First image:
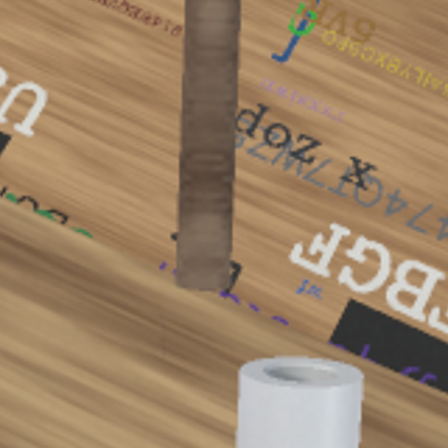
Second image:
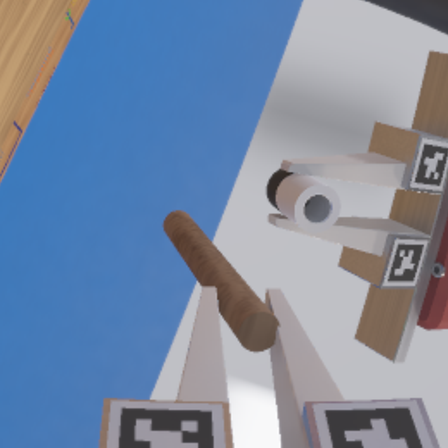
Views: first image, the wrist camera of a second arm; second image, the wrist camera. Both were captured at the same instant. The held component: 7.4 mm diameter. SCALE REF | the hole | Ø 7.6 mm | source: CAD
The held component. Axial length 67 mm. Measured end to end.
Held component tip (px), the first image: (202, 285)
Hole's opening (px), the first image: (301, 371)
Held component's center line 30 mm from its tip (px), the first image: (211, 62)
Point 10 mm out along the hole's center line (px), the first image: (306, 280)
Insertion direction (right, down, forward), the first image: [-0.04, 1.00, 0.04]
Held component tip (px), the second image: (177, 224)
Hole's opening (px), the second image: (317, 209)
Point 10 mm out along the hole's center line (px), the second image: (332, 219)
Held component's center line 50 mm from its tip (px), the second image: (232, 297)
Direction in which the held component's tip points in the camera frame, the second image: [-0.22, -0.09, 0.97]
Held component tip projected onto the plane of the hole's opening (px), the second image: (175, 222)
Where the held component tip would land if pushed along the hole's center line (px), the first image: (202, 302)
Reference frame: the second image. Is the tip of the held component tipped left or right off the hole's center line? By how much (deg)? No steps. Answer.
0.0 degrees
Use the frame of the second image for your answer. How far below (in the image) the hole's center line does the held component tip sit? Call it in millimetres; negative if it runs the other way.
0.9
